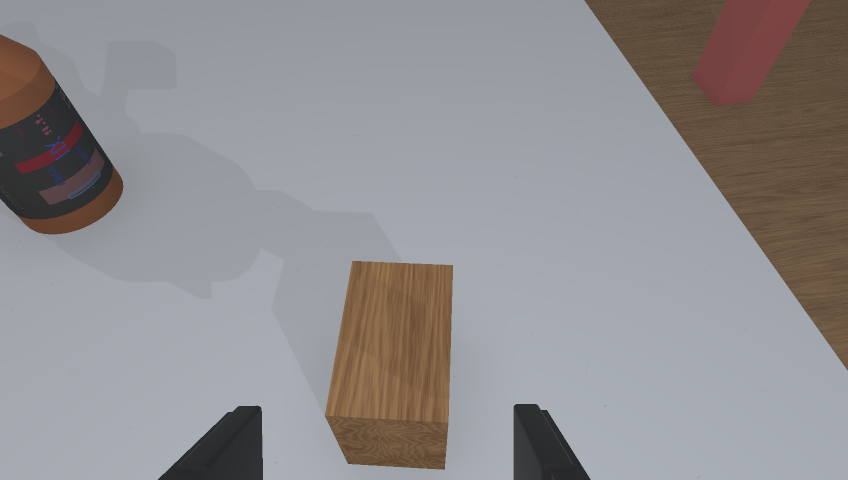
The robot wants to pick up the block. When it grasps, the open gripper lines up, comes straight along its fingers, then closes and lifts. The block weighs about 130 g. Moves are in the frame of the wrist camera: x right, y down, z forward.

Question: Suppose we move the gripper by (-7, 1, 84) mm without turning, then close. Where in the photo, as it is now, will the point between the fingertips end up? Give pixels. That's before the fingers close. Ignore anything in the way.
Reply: (384, 374)

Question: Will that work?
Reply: Yes.

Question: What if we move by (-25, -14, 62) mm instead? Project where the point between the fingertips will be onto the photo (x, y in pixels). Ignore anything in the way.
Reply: (336, 350)

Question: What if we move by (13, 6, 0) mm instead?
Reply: (435, 471)

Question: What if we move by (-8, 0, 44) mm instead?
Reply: (374, 400)

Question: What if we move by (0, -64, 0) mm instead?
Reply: (387, 221)

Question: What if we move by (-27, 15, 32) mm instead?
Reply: (316, 454)
